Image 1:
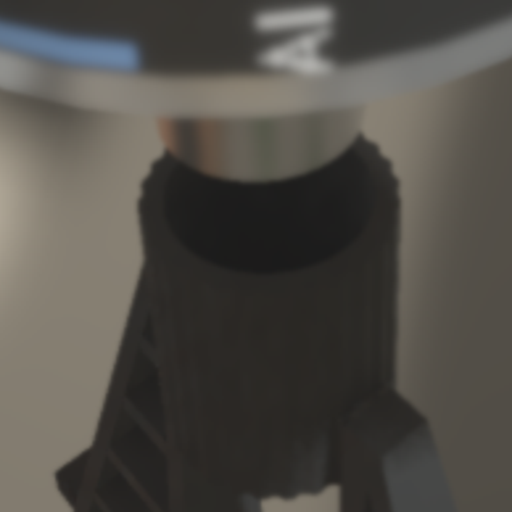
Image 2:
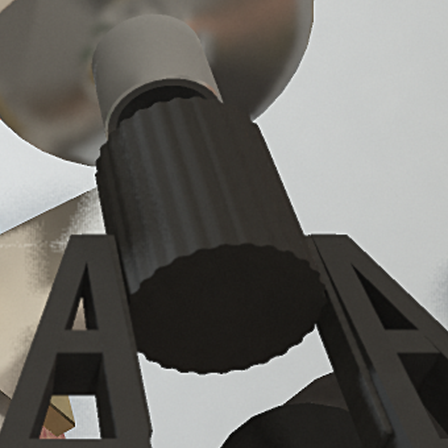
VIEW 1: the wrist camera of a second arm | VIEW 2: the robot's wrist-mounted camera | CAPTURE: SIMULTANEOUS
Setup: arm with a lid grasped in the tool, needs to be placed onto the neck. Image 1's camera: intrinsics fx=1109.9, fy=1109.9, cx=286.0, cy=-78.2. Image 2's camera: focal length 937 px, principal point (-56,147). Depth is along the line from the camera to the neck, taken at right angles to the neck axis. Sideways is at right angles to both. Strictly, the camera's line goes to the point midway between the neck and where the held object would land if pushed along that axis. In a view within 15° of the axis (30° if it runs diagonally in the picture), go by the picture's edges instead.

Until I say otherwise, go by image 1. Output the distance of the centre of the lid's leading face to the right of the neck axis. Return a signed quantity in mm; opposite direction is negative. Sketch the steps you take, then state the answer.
Leading end at (269,192), neck at (260,111)
Gap along the axis ≈ 10.9 mm
Pushed straight on, it lands at (264,107)
Its miss has a component of 4.7 px to the right
Scale that way ≈ 10.44 px/mm
Offset = 4.7 / 10.44 = 0.5 mm
Answer: 0.5

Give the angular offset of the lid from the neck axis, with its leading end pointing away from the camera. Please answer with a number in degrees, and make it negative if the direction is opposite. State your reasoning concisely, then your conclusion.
Leading end at (269,192)
30 mm back along its center line: (279,388)
If it were straight, that would be at (279,388)
The difference has a component of 0.0 px nearer to the camera
At about 7.51 px/mm, that's 0.0 / 7.51 = 0.0 mm
Its back end leans asin(0.0 / 30) = 0° that way
Answer: 0

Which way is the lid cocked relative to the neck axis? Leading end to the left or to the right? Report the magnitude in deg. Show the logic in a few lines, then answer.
Leading end at (269,192)
30 mm back along its center line: (279,388)
If it were straight, that would be at (279,388)
The difference has a component of 0.2 px to the left
At about 8.76 px/mm, that's 0.2 / 8.76 = 0.0 mm
Its back end leans asin(0.0 / 30) = 0° that way
Answer: 0 degrees
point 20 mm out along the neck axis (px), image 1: (268,261)
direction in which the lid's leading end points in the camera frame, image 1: [-0.03, -0.87, -0.49]
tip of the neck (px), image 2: (165,125)
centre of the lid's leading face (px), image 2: (179,164)
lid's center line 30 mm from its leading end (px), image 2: (222,311)
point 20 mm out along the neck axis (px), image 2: (189,207)
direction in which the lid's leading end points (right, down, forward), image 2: [0.00, -0.64, 0.77]
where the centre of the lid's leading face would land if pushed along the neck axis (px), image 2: (166,121)
